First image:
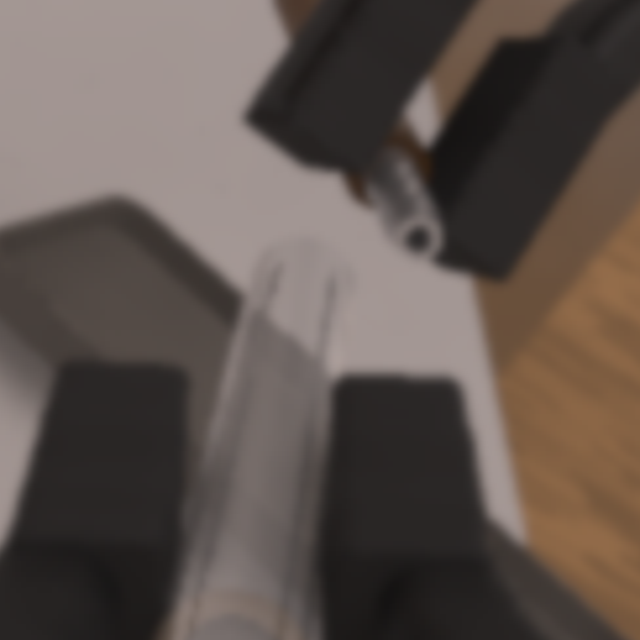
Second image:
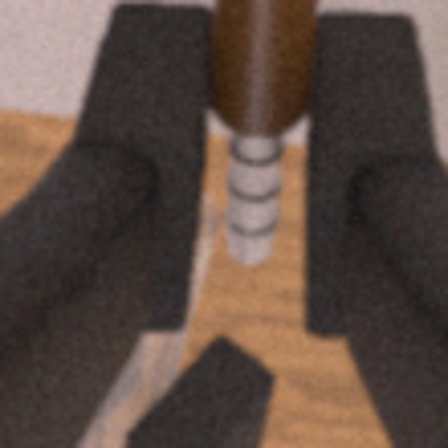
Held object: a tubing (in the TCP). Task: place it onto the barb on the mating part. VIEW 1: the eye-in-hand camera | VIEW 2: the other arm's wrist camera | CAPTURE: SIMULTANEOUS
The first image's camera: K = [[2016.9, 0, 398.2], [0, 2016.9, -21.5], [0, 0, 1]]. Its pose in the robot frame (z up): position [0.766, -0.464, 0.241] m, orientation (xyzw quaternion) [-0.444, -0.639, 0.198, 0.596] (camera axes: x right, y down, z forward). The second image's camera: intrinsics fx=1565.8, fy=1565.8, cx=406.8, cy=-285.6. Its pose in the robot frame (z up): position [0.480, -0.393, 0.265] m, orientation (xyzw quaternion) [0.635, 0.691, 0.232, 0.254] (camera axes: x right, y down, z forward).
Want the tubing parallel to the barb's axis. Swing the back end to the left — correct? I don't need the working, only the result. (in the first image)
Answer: no
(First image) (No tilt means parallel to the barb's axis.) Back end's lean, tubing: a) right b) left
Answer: b
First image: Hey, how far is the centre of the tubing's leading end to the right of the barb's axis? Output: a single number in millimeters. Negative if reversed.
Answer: -10.5
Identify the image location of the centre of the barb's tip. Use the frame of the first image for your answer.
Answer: (418, 239)
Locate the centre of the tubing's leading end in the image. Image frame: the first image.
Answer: (302, 284)
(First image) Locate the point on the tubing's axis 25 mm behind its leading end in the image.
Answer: (276, 421)
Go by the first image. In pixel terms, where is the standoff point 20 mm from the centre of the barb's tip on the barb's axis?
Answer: (460, 330)
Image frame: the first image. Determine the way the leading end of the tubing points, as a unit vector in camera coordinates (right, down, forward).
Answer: [0.03, -0.24, 0.97]
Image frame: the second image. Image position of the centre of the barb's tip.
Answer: (250, 246)
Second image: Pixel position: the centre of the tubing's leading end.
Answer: (174, 216)
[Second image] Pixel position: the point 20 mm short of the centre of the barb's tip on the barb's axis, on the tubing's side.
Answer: (242, 376)
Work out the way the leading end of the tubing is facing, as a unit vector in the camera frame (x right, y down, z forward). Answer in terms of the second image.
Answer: [0.23, -0.74, -0.64]
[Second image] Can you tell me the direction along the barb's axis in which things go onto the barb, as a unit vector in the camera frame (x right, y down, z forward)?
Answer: [0.10, -0.83, -0.55]
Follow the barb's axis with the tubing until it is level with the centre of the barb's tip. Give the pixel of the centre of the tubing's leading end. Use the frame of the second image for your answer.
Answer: (175, 175)
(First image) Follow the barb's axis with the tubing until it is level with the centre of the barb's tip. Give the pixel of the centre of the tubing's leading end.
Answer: (295, 258)
